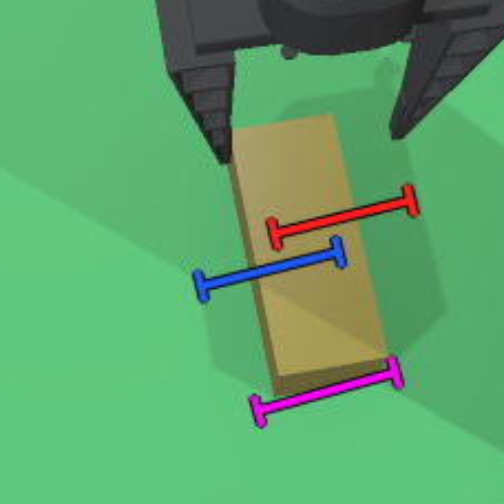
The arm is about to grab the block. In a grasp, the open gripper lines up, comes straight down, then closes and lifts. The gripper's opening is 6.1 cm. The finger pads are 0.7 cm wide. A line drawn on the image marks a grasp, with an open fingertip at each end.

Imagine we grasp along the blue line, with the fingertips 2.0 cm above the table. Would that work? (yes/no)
no
